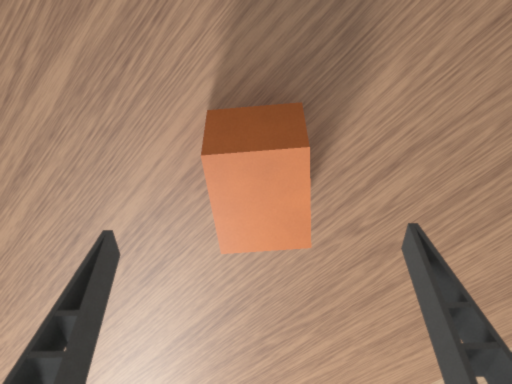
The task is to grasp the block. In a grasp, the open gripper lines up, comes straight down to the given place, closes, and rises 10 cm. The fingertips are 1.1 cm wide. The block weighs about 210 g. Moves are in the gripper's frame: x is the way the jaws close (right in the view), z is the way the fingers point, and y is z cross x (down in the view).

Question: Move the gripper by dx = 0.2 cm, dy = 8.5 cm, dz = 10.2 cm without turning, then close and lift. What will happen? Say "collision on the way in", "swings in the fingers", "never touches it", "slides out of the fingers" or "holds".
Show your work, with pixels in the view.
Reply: Open fingertips: [189, 214] and [337, 210]
Their height above the table: 5.4 cm
Way in: clear.
Between the pads: nothing. They close 0.5 cm short of it.
Answer: never touches it

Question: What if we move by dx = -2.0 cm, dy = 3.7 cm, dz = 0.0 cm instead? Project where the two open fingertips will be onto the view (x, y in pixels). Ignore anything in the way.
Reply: [85, 314] and [330, 309]

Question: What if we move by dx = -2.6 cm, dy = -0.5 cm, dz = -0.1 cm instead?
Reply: [26, 236] and [321, 230]
